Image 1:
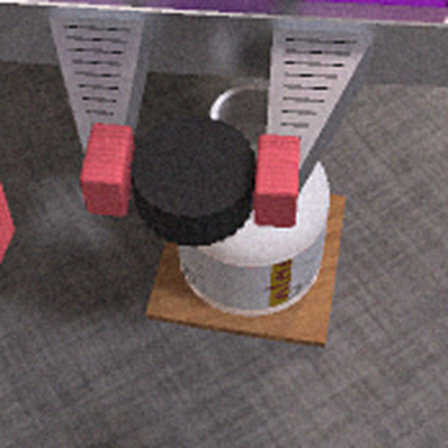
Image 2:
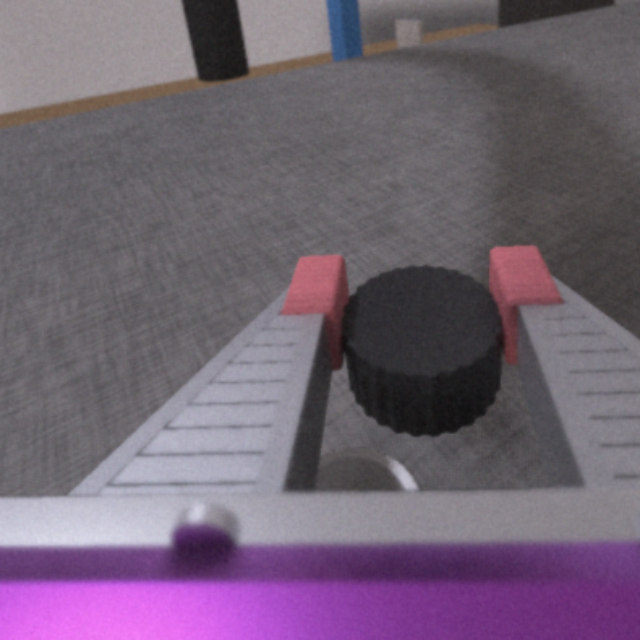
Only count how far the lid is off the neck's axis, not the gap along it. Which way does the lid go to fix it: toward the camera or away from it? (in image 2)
Toward the camera, 21.4 mm.

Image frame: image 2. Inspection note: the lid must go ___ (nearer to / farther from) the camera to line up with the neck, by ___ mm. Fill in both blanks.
Nearer to, 21.4 mm

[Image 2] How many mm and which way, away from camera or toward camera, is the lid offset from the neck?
21.4 mm away from the camera.

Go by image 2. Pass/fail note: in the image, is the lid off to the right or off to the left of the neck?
Off to the right
